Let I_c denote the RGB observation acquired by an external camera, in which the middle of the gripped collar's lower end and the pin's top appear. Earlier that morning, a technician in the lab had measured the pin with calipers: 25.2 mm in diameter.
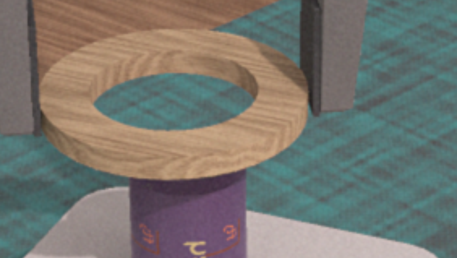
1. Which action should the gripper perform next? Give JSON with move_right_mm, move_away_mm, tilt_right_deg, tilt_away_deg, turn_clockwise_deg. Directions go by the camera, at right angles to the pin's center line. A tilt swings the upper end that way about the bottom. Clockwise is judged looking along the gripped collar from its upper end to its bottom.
{"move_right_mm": 2.5, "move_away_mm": 0.4, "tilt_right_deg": 0, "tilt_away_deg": 0, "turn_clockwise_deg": 0}
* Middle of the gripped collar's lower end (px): [174, 112]
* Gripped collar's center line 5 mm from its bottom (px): [173, 91]
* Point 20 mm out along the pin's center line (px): [185, 74]
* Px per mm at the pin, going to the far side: 2.3
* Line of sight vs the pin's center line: 60 degrees
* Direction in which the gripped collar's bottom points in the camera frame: [-0.02, 0.89, 0.45]
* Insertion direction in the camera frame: [-0.02, 0.89, 0.45]
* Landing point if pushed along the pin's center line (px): [175, 158]
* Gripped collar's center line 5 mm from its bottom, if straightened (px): [173, 91]
